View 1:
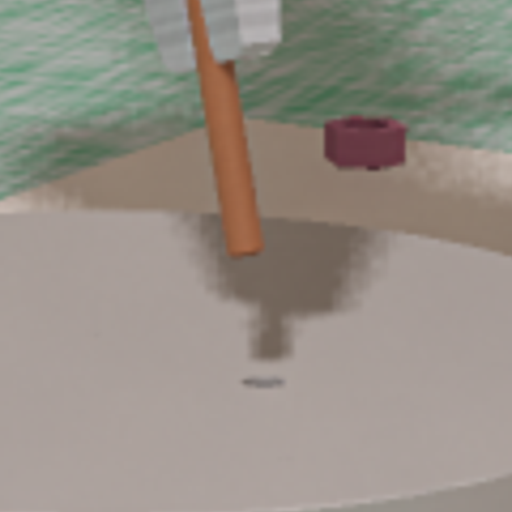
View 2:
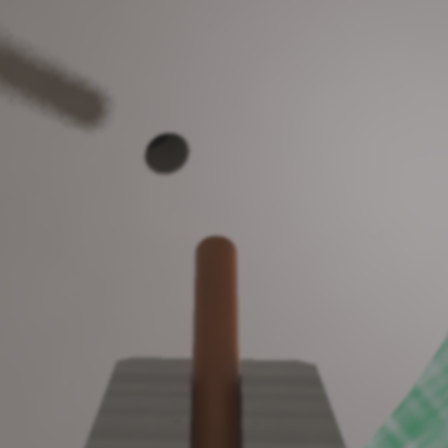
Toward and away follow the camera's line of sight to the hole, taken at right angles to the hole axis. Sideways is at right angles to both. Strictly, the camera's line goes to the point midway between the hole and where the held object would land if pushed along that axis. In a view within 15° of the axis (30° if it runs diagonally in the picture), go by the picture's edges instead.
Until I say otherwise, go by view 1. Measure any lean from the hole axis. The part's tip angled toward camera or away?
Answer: toward

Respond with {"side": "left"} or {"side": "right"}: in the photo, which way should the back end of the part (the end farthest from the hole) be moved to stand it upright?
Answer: {"side": "right"}

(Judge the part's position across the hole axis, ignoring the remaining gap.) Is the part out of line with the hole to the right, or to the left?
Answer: left

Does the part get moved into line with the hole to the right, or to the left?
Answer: right

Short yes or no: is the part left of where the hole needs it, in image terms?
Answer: Yes

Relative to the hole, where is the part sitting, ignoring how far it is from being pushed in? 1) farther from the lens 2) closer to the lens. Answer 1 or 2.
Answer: 2

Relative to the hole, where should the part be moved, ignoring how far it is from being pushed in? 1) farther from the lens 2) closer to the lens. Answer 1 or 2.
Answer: 1

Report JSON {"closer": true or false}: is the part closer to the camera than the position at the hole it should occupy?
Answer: {"closer": true}
